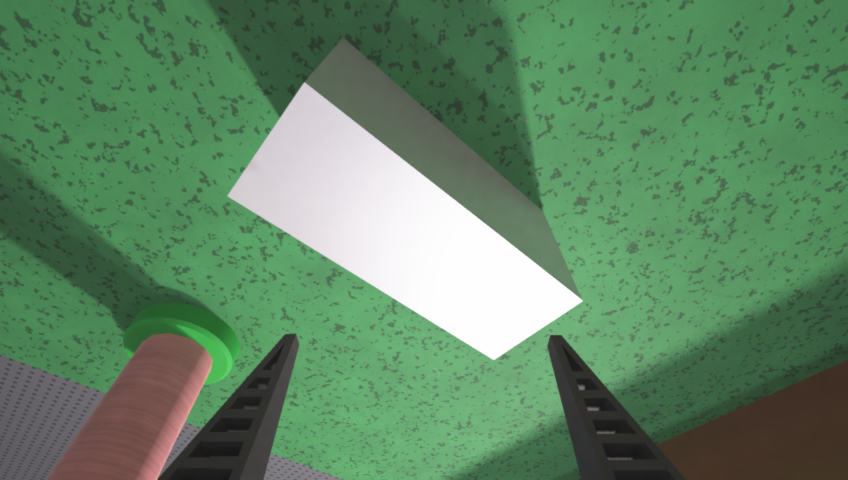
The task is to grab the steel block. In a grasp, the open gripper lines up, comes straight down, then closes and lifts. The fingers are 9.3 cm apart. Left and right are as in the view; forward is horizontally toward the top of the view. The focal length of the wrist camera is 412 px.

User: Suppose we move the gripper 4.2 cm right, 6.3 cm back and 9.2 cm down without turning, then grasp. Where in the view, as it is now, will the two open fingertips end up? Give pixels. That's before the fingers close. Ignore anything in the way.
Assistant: (416, 293) and (561, 294)

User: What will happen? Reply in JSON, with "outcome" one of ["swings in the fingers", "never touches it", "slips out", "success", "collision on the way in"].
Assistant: {"outcome": "slips out"}

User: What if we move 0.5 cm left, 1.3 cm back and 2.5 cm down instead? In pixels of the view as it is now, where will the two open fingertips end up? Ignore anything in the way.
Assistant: (305, 314) and (517, 315)

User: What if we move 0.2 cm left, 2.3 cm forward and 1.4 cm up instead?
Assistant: (268, 325) and (567, 327)

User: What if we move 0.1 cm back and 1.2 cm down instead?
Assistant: (305, 318) and (540, 319)

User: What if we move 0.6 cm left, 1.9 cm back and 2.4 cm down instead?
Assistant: (305, 326) and (514, 327)
